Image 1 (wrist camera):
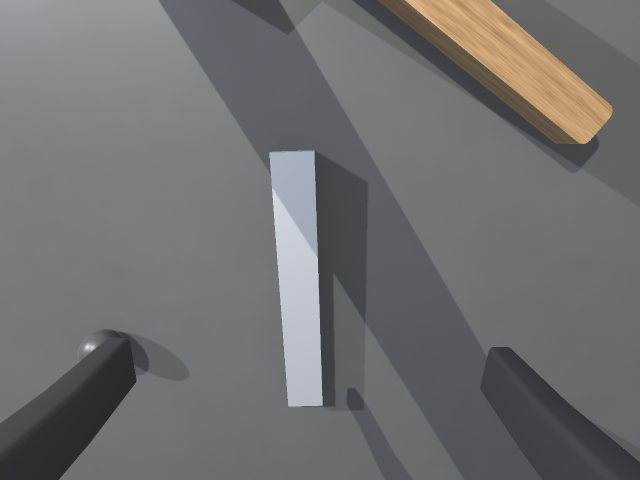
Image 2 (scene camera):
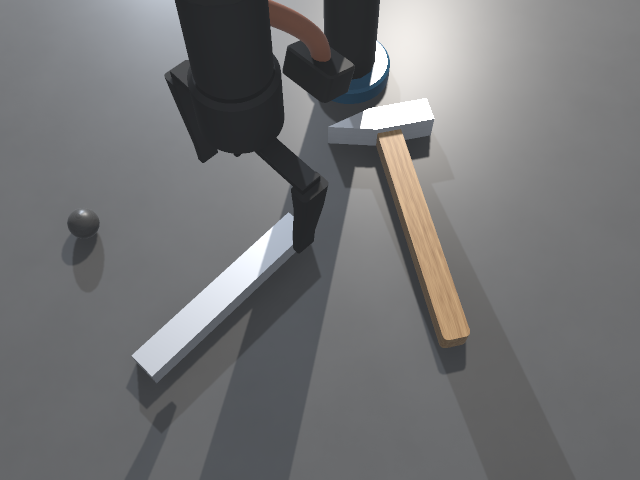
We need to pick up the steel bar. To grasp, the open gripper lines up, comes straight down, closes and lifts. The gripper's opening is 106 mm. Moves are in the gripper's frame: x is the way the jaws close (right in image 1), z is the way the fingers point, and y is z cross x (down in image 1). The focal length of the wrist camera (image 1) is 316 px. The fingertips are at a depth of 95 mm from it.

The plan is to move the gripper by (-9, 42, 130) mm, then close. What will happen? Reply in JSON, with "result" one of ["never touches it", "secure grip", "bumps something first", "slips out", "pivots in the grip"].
{"result": "secure grip"}
